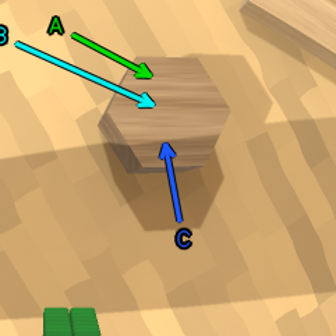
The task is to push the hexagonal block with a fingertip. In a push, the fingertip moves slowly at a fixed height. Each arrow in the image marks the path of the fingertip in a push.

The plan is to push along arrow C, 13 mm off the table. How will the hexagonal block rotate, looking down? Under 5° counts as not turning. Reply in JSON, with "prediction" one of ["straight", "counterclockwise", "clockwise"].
{"prediction": "straight"}

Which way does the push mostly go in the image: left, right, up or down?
up

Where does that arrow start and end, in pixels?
From (179, 220) to (165, 145)
